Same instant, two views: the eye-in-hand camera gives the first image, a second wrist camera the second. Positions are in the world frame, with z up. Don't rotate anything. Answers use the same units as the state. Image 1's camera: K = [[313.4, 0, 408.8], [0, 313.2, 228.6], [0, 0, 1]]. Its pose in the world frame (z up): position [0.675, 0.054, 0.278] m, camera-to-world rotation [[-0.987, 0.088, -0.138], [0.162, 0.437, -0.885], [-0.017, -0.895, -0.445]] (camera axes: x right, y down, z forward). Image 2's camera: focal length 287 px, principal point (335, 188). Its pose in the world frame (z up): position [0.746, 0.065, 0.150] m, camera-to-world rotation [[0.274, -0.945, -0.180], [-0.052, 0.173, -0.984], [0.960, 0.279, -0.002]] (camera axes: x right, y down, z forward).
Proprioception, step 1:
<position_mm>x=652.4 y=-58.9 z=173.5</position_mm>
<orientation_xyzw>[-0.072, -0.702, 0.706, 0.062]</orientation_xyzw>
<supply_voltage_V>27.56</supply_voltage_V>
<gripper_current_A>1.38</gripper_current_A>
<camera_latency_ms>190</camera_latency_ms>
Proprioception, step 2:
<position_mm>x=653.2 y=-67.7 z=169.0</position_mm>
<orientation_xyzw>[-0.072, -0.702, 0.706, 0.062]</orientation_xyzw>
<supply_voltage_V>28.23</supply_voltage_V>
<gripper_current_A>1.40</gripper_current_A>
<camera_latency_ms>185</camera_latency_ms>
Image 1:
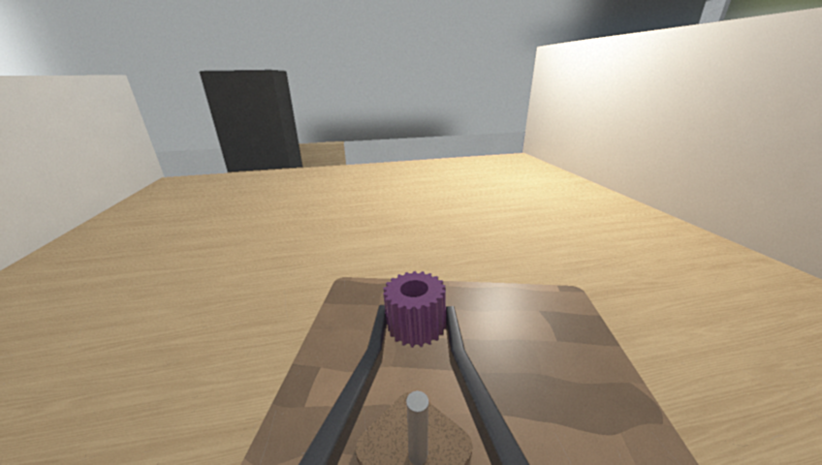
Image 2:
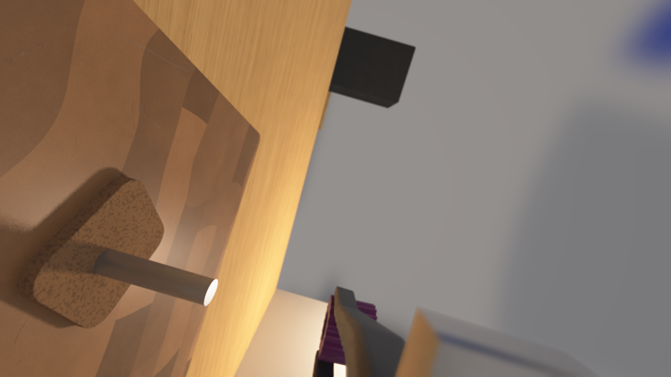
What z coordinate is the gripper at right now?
169.0 mm

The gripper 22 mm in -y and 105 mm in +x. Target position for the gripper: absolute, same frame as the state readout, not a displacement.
x=758.2 y=-89.7 z=169.0

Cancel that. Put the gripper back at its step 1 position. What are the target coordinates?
x=652.4 y=-58.9 z=173.5
